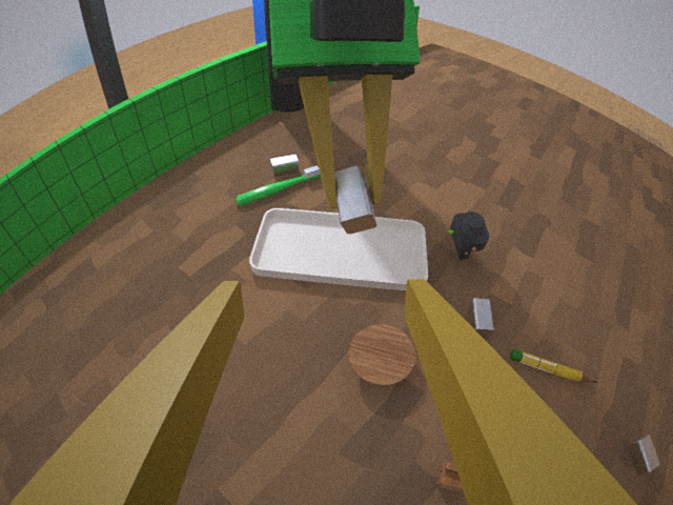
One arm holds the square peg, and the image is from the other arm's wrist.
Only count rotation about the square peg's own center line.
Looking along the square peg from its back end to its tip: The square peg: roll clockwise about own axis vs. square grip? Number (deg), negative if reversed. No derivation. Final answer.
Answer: +20.6

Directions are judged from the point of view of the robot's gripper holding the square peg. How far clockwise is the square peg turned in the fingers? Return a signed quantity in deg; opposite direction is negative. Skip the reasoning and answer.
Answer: +20.6

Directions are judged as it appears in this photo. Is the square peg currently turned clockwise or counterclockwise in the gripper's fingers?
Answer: counterclockwise

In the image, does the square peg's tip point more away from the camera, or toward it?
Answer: toward

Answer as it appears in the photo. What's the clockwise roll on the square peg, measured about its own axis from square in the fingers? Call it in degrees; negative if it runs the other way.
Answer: -20.6
